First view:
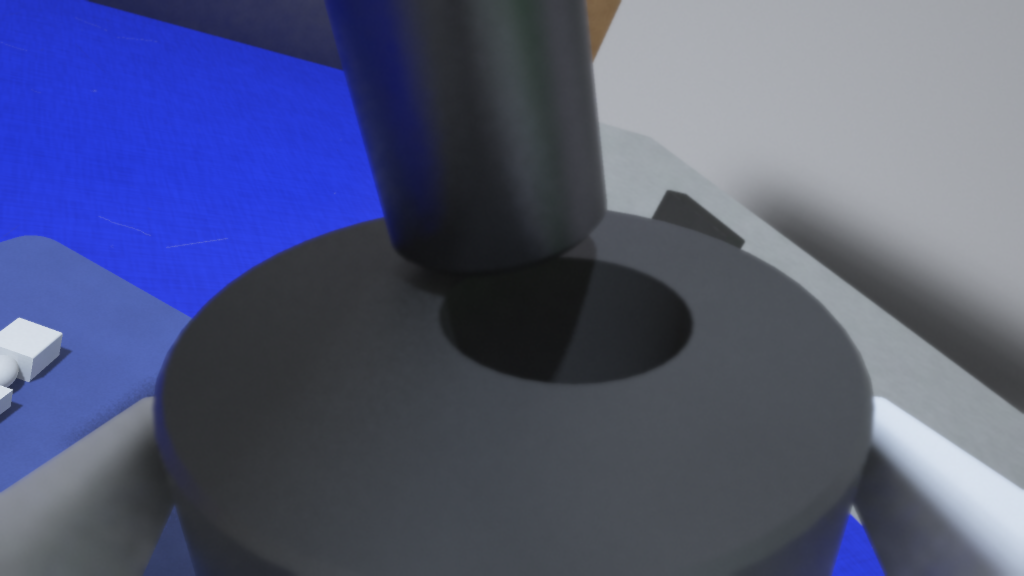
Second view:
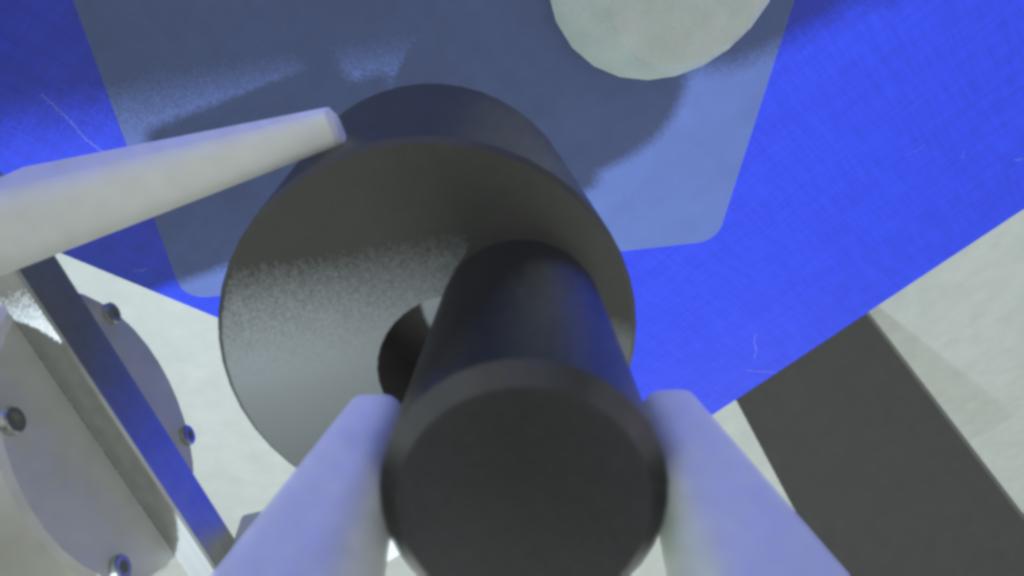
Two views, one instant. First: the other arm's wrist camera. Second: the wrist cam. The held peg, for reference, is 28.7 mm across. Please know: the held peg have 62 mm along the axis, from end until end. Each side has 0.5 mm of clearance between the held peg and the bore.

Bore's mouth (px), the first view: [565, 311]
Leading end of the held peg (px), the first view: [500, 229]
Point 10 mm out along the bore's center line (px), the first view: [568, 233]
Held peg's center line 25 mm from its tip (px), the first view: [464, 37]
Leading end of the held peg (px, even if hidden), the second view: [521, 316]
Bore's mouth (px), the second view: [457, 368]
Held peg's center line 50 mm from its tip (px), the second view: [523, 448]
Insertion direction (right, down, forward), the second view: [-0.09, -0.39, 0.92]
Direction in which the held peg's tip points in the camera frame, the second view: [0.01, -0.26, 0.96]
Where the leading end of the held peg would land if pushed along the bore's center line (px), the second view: [518, 307]
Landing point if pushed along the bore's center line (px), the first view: [500, 257]
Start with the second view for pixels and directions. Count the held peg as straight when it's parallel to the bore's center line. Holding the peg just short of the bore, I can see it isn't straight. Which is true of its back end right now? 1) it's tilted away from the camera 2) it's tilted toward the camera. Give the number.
2
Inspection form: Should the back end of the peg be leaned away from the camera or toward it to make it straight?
The back end should be leaned 8° away from the camera.
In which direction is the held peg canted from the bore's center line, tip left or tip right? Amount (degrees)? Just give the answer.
Right, 5°
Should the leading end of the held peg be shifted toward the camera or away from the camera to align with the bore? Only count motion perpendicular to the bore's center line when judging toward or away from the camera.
Away
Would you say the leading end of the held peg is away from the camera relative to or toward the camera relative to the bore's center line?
Toward
